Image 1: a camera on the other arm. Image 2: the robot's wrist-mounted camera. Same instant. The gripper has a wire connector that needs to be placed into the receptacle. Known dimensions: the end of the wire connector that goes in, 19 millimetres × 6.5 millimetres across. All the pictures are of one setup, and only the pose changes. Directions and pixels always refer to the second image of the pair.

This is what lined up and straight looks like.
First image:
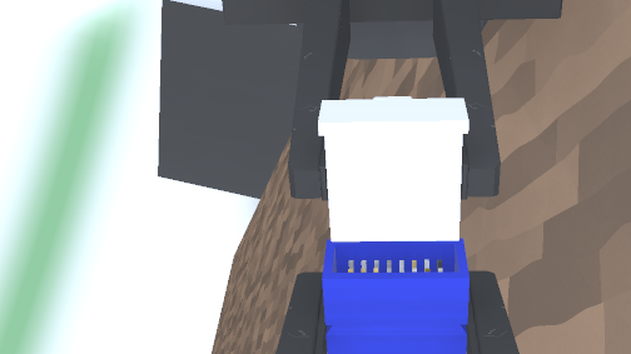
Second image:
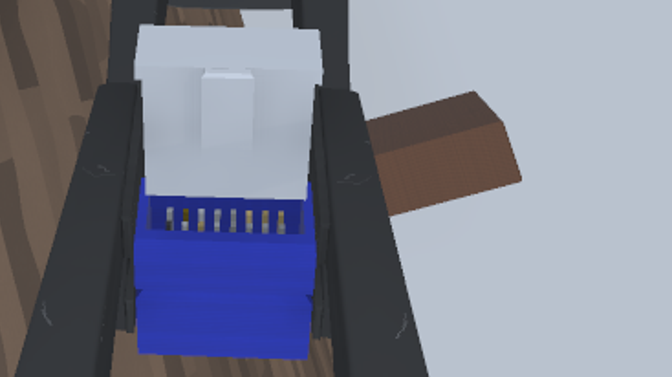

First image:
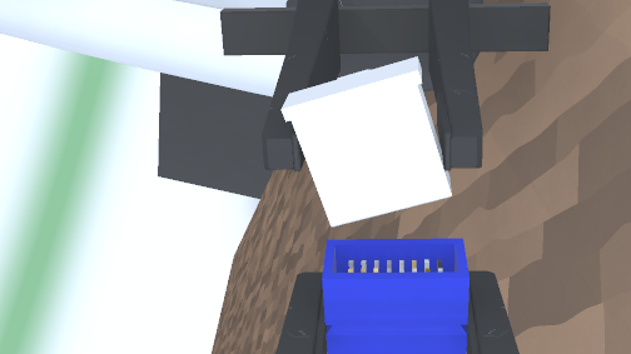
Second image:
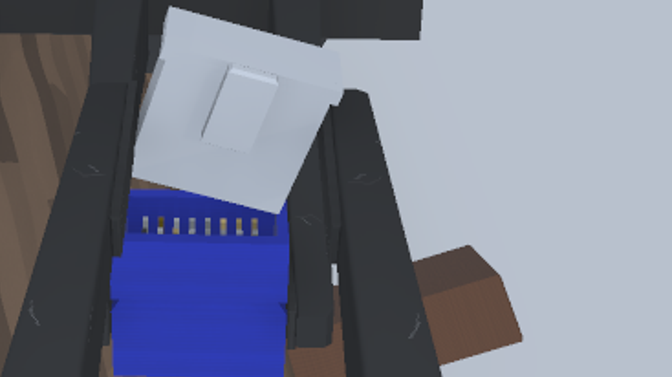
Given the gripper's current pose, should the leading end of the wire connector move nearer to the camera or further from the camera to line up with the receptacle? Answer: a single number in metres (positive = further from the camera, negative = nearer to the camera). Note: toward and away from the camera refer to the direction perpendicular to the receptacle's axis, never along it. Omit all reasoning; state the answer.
0.0029
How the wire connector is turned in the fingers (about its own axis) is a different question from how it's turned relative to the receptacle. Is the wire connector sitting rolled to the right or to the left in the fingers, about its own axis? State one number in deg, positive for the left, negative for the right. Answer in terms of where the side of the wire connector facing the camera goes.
1
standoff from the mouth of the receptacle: 0.0084 m

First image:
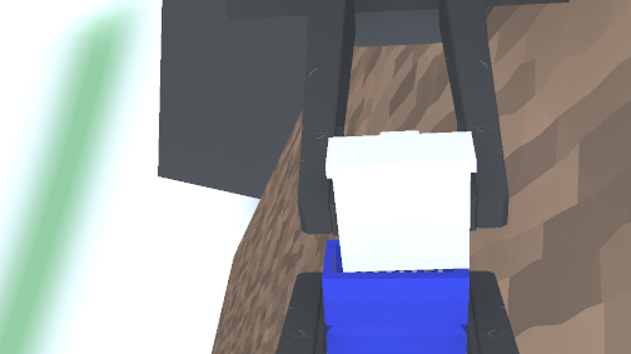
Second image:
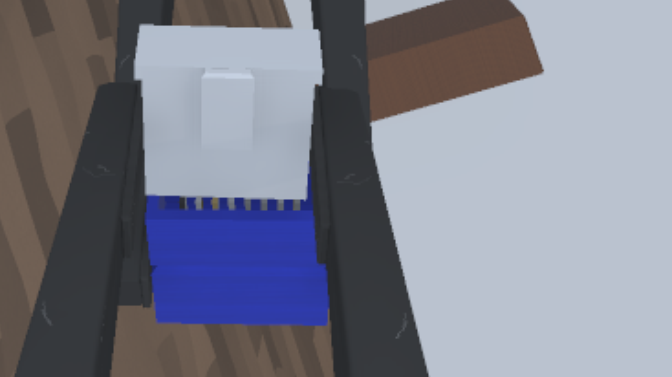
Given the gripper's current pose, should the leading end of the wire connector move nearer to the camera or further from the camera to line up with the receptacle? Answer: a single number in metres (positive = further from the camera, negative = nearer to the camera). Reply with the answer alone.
-0.0006
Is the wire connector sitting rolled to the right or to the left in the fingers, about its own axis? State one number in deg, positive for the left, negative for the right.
0
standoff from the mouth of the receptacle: 0.0007 m

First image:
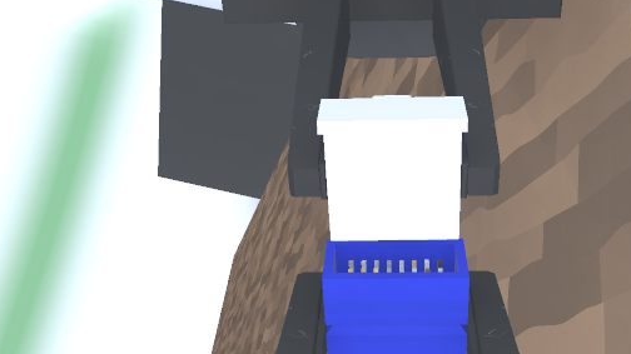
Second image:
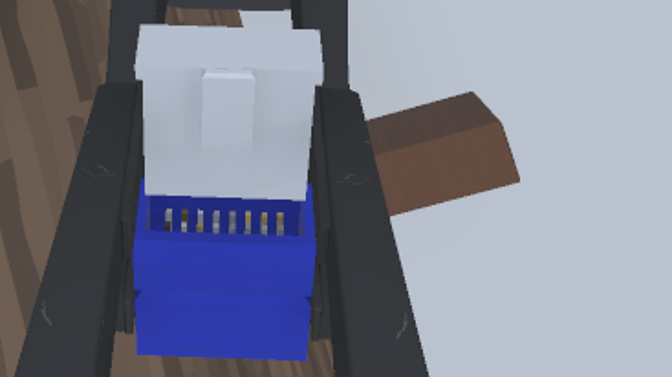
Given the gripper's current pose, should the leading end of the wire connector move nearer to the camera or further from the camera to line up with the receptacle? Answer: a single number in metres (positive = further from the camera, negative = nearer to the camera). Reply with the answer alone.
0.0000
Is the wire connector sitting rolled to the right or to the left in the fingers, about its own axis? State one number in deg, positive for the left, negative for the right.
0
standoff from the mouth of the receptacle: 0.0057 m

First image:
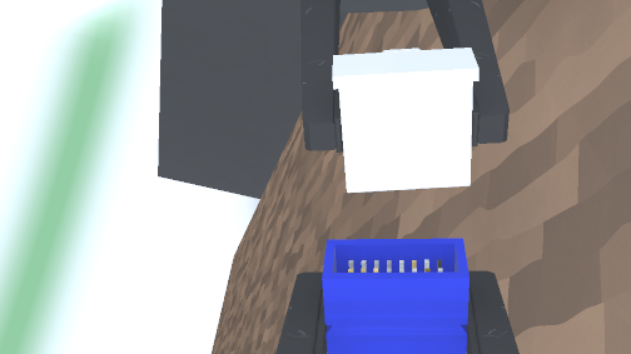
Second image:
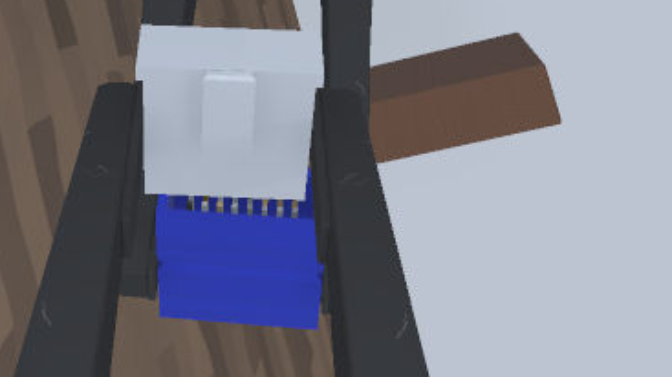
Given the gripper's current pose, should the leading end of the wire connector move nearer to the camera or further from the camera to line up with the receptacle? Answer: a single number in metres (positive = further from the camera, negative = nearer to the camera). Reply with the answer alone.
0.0062
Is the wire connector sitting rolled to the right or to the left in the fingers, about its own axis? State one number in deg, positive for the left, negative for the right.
0
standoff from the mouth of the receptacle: 0.0106 m
